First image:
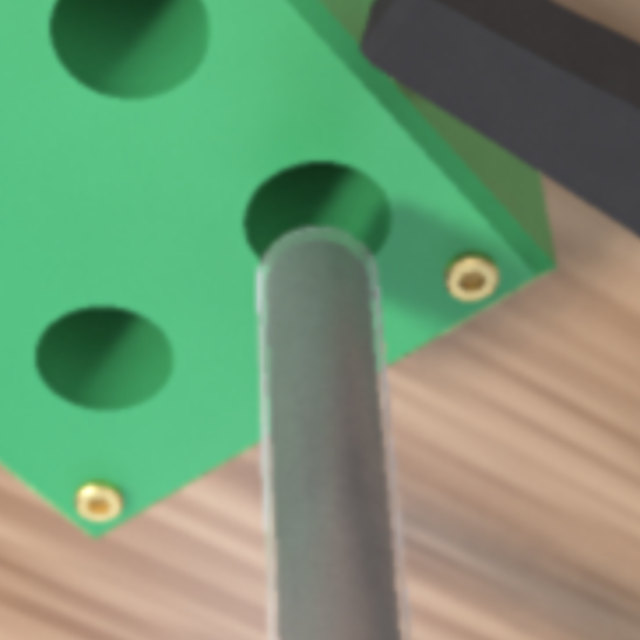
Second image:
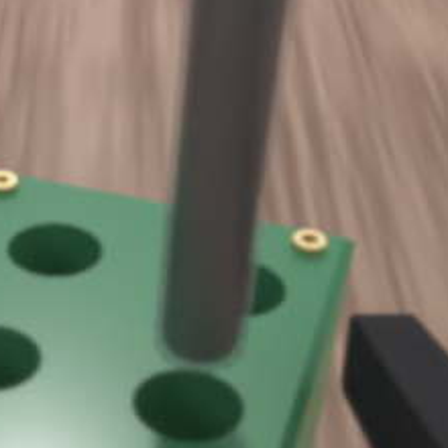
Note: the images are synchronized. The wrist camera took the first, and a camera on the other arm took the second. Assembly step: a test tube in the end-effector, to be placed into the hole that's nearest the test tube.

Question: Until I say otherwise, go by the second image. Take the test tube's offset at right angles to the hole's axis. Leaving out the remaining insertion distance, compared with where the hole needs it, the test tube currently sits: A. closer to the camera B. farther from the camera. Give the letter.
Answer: B

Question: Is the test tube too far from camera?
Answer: Yes
